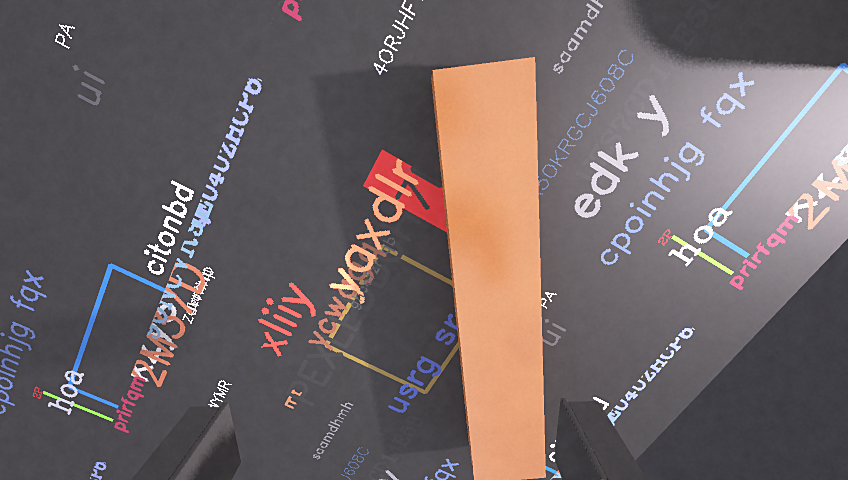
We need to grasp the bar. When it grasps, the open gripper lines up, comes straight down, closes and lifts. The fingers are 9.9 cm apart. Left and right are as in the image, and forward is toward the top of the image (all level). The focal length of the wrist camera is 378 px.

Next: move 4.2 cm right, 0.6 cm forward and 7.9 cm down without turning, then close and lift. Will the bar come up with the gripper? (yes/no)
yes

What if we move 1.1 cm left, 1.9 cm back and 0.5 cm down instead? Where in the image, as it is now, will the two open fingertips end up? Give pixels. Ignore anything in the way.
[218, 466] and [512, 462]

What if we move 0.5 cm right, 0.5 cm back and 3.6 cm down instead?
[293, 372] and [538, 368]
